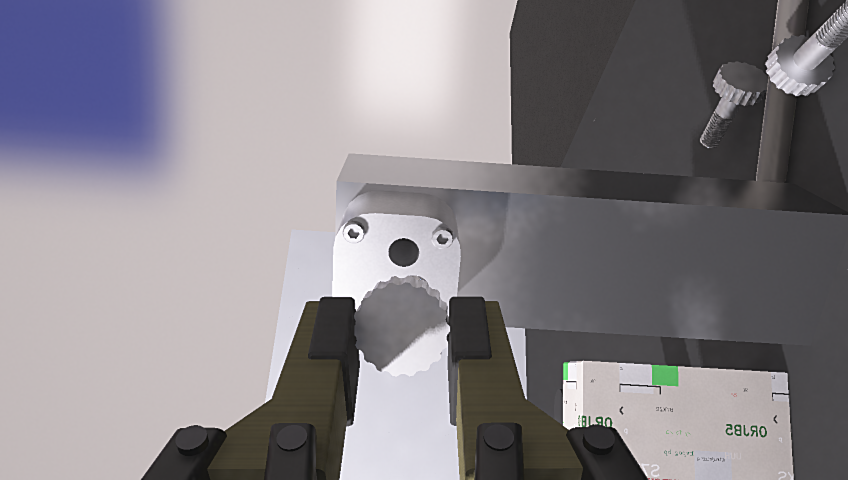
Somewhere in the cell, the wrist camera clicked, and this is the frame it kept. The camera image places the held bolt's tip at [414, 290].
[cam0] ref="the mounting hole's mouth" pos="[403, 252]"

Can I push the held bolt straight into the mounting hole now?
Not yet. Tilt the held bolt's back end 4 degrees right and 12 degrees farther from the camera, pivoting on its leading end. Move the held bolt 3.2 mm left and 2.2 mm closer to the camera. Then guide it straight in.
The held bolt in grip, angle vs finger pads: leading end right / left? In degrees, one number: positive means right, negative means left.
4
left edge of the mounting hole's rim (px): [388, 251]
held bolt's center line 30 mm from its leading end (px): [402, 324]
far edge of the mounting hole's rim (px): [403, 266]
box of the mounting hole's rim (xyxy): [388, 238, 419, 266]
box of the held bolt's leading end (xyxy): [398, 275, 429, 305]
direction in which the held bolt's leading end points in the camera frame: [0.06, -0.16, 0.99]
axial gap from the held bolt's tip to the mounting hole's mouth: 18.4 mm
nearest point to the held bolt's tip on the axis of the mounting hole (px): [401, 281]
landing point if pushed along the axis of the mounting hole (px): [414, 260]
